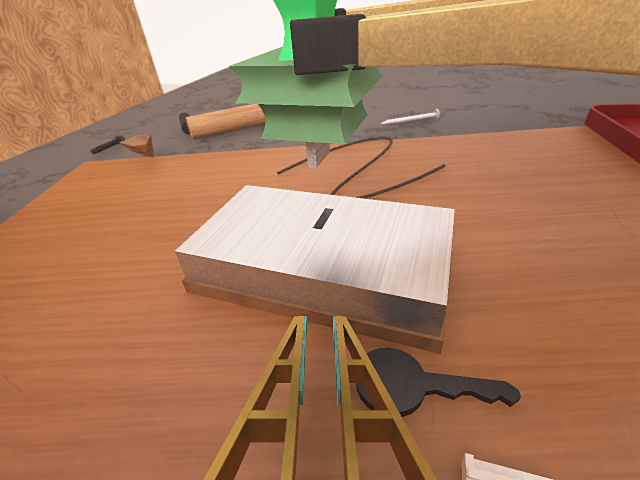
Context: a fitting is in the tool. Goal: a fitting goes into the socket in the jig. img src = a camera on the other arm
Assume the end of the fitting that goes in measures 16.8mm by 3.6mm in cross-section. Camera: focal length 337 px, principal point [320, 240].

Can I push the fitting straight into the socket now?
Yes. It's lined up and straight, so push it straight in.
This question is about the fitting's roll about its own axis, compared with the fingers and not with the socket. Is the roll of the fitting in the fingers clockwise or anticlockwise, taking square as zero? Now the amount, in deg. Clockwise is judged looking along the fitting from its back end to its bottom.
Clockwise, 23°
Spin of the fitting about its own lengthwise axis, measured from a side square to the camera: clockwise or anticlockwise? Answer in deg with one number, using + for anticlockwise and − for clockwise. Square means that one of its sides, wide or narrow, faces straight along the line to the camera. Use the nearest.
-21
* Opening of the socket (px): [323, 218]
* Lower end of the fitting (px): [319, 159]
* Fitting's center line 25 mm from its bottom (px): [315, 94]
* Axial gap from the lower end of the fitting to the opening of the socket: 0.029 m
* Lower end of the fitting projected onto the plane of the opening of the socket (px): [323, 218]
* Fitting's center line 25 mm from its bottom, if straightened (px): [315, 94]
